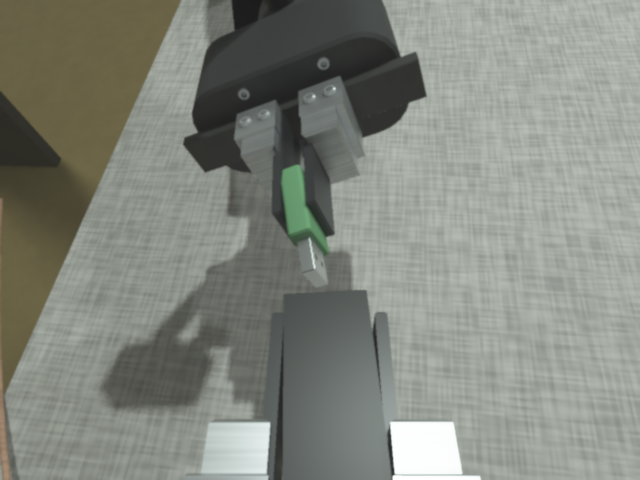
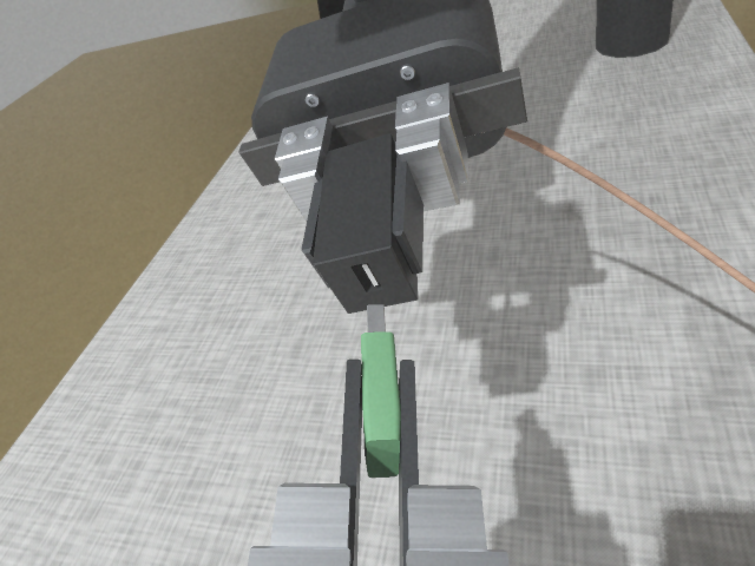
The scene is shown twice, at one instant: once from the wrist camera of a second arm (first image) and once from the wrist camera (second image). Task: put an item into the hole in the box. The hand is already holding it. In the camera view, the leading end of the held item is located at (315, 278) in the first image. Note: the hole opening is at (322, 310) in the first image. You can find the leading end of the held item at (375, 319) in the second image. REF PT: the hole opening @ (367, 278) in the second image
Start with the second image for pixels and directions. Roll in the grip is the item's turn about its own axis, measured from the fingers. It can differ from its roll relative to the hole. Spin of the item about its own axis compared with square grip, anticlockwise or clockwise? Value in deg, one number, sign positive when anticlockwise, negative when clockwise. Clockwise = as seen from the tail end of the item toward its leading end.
0
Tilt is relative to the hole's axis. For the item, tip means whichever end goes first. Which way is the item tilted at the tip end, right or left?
Left
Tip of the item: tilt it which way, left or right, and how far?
3° to the right
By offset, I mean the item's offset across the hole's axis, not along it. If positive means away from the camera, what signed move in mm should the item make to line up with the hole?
-1.8 mm
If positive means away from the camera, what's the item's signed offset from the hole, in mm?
+1.8 mm
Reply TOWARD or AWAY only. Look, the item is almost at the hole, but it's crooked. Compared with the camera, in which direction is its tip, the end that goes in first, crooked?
AWAY
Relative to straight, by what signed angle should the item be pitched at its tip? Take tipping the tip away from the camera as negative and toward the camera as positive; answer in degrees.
+8°
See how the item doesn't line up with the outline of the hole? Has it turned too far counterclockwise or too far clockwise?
clockwise
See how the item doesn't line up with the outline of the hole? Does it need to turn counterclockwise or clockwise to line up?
counterclockwise
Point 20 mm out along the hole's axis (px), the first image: (319, 254)
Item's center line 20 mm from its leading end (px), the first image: (306, 226)
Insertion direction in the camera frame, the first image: [0.05, 0.77, -0.63]
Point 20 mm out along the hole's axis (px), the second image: (365, 339)
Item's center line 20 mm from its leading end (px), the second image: (378, 381)
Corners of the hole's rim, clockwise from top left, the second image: (350, 266), (367, 262), (383, 289), (366, 292)
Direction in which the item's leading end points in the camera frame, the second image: [-0.04, -0.69, 0.72]
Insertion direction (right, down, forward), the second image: [0.01, -0.79, 0.62]
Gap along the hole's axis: 12.7 mm
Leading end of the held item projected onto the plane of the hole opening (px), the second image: (376, 282)
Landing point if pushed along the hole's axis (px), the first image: (317, 314)
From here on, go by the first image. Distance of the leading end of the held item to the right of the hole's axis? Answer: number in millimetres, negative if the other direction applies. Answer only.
-1.8
